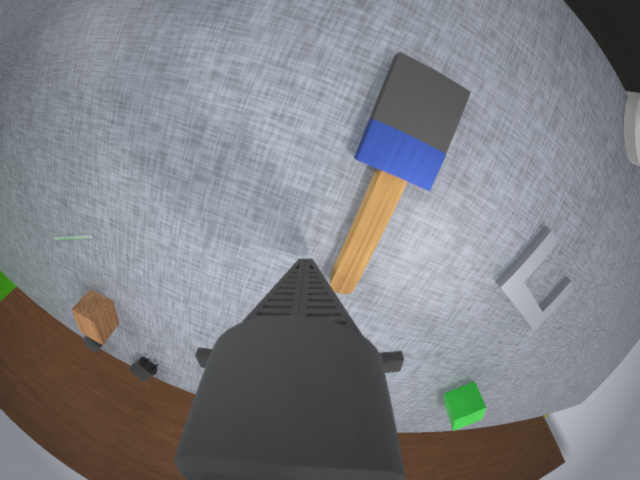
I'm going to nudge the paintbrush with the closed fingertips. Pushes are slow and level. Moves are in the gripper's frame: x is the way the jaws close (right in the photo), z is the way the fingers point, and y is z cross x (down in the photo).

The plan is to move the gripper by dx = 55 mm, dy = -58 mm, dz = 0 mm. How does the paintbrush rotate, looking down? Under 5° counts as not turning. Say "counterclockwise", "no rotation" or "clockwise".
counterclockwise

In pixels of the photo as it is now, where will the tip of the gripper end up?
(392, 179)
